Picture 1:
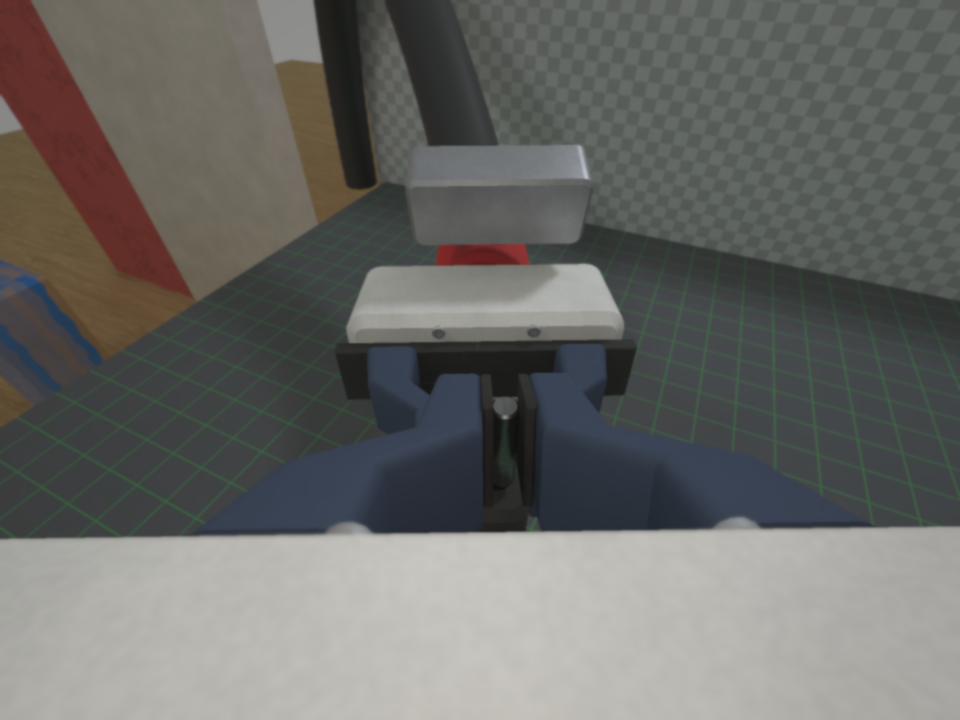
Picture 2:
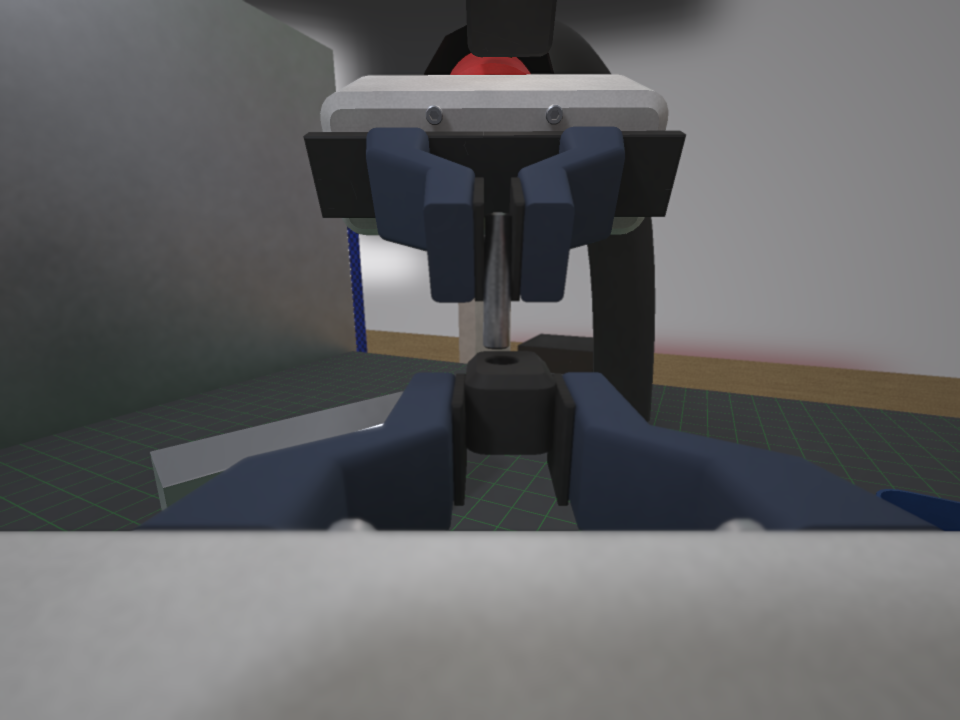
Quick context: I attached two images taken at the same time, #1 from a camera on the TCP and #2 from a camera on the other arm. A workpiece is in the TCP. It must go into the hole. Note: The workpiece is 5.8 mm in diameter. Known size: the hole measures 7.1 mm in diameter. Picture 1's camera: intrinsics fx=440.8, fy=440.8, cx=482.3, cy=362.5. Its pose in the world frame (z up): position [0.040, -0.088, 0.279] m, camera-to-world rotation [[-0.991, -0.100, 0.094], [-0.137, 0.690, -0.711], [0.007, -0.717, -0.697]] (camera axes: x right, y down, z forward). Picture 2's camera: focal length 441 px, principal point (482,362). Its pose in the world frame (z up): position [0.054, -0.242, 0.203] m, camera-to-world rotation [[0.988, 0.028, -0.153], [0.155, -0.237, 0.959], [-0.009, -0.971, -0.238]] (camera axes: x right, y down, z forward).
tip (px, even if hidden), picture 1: (502,477)
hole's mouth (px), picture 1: (497,477)
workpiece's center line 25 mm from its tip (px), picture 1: (505,415)
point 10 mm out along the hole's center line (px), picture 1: (497,454)
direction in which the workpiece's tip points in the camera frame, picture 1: [0.01, 0.70, 0.71]
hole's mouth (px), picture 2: (502,360)
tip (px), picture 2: (496,347)
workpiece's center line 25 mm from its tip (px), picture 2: (498,229)
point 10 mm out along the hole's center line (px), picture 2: (502,314)
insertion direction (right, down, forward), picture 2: [0.00, 0.97, 0.26]
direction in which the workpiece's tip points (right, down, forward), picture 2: [-0.01, 0.98, 0.22]
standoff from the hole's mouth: 2.5 mm
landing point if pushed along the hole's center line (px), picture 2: (496,358)
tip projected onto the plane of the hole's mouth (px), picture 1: (502,483)
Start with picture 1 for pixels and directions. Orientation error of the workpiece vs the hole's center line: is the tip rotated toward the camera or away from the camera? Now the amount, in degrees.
away, 2 degrees
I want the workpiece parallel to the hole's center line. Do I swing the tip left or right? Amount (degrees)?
0 degrees
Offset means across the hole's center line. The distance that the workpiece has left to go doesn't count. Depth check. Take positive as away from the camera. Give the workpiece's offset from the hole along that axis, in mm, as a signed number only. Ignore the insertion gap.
-1.6
